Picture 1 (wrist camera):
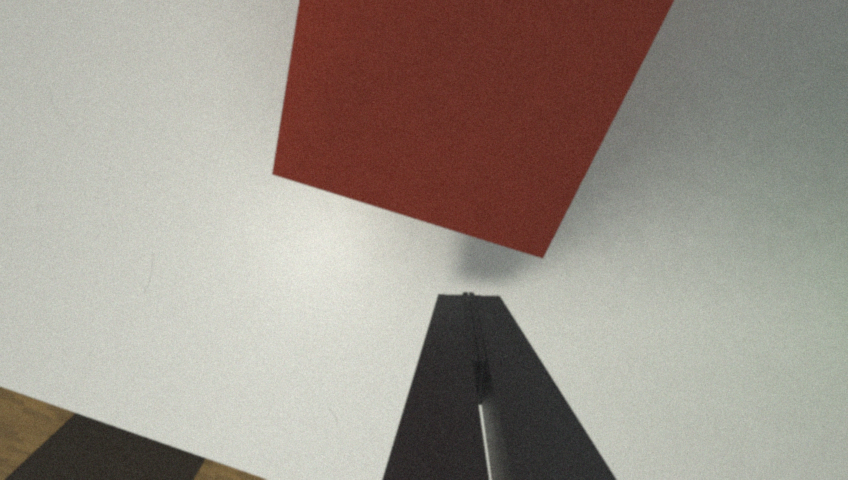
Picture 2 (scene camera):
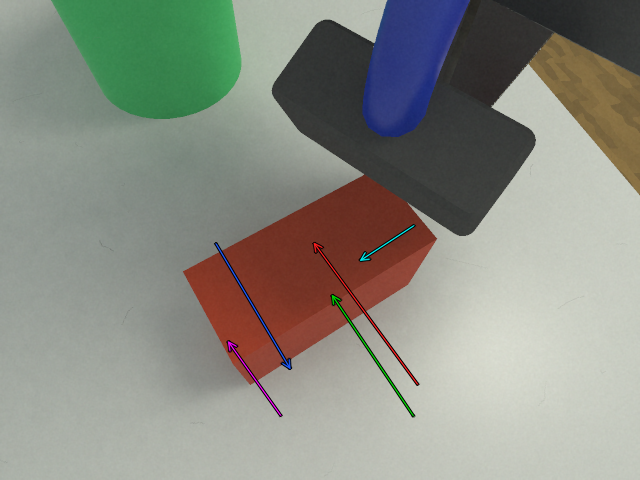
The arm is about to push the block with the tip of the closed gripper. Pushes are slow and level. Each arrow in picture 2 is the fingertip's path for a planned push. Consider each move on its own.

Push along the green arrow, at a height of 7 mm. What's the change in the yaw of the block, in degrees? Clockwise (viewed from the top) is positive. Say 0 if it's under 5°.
-19

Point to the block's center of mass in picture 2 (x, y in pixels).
[312, 279]

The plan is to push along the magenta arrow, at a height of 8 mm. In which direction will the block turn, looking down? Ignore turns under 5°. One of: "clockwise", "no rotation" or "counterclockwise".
clockwise
